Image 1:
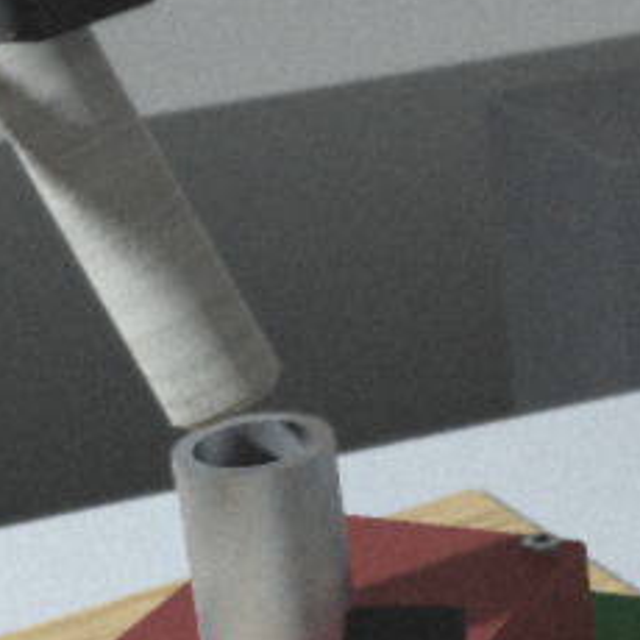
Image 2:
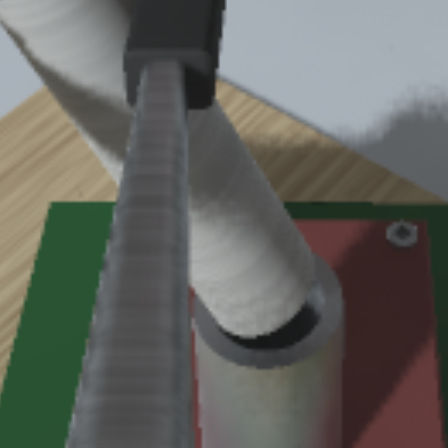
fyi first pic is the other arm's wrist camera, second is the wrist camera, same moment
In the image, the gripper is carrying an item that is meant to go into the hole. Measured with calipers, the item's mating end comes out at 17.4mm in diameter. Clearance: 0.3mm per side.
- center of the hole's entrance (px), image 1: (252, 443)
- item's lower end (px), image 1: (232, 404)
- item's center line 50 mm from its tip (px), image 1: (58, 98)
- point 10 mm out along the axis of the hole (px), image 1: (243, 379)
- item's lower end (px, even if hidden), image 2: (266, 287)
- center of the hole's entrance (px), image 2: (268, 301)
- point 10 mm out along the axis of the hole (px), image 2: (266, 256)
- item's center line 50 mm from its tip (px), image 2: (125, 79)
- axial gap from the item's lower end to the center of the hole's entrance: 7.7 mm
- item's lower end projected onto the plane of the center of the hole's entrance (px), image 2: (267, 322)
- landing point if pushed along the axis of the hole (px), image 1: (239, 453)
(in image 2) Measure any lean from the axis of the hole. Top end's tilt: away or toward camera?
toward
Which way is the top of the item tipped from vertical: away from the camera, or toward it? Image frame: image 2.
toward
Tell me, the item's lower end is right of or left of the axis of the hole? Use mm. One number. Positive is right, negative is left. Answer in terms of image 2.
-0.2
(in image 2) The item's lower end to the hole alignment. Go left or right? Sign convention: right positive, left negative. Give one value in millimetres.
0.2
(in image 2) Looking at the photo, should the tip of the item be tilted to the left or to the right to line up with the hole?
To the left.
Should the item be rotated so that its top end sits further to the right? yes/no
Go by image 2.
yes
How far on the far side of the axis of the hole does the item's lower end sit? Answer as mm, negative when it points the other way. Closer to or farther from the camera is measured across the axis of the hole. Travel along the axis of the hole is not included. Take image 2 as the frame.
-3.9
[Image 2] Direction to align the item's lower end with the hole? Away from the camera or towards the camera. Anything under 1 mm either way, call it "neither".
away
